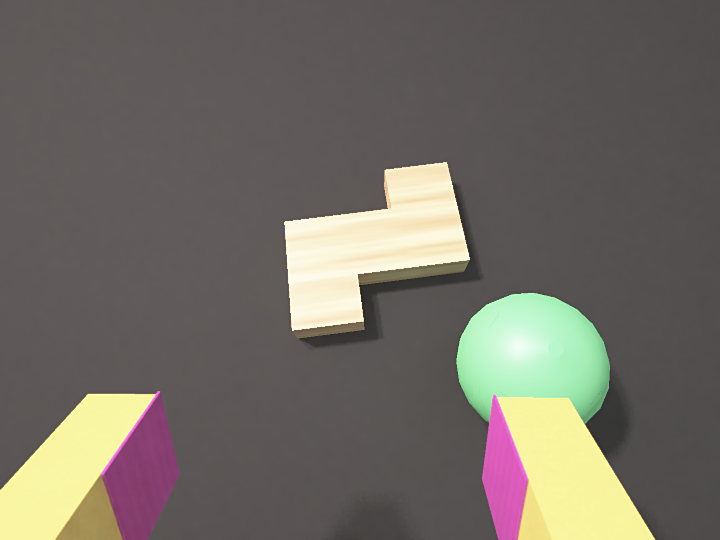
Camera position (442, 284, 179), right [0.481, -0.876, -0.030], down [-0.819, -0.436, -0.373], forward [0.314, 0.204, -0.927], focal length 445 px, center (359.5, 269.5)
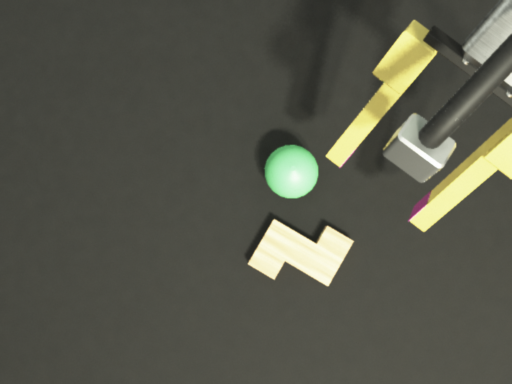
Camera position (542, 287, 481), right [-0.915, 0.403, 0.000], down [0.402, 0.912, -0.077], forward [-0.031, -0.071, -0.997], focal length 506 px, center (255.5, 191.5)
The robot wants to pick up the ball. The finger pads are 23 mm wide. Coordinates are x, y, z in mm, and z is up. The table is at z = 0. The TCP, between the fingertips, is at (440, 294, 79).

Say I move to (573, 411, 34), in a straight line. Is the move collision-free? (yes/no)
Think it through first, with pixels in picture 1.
Path of the gripper's tip: (327, 436) to (263, 29)
Height above the table: 79 mm to 34 mm
Nothing is in the way.
Answer: yes
